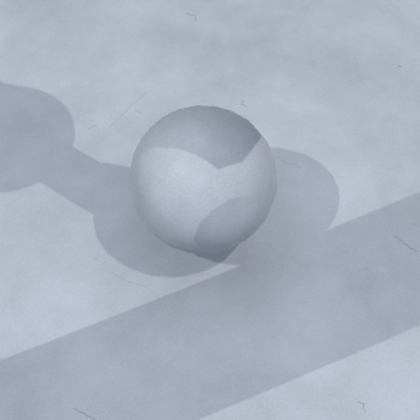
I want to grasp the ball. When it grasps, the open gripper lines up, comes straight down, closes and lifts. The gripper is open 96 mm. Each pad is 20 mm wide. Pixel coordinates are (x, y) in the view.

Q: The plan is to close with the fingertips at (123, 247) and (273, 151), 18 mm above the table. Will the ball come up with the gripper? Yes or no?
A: Yes
